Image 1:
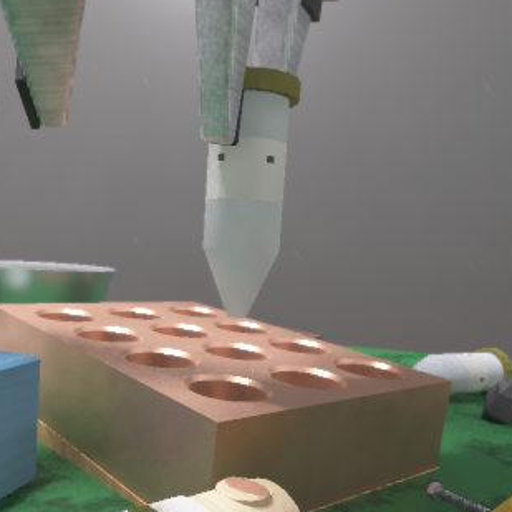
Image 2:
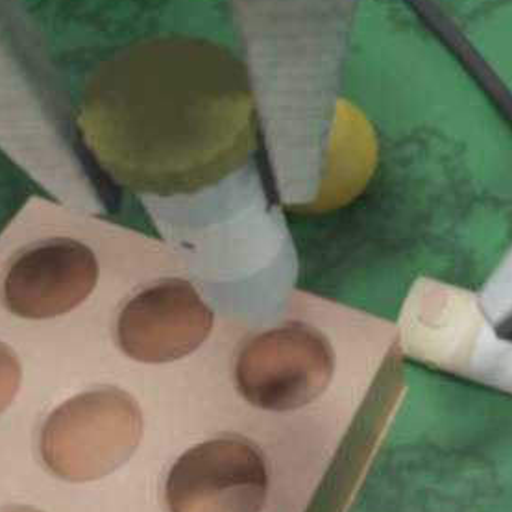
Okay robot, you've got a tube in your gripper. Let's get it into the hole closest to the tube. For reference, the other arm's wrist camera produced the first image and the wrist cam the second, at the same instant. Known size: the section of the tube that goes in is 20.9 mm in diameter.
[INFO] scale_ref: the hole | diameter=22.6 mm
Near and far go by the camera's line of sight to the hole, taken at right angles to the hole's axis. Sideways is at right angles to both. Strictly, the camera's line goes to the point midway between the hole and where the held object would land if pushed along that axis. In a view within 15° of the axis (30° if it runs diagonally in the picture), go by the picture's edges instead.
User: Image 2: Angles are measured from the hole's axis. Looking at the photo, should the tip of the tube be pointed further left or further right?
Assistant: It should be pointed further left.
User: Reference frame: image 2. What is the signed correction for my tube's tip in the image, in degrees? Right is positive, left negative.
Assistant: -4°
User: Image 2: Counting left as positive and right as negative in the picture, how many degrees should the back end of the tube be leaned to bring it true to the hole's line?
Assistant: -4°
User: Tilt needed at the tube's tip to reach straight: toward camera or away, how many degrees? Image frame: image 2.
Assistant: Toward, 3°
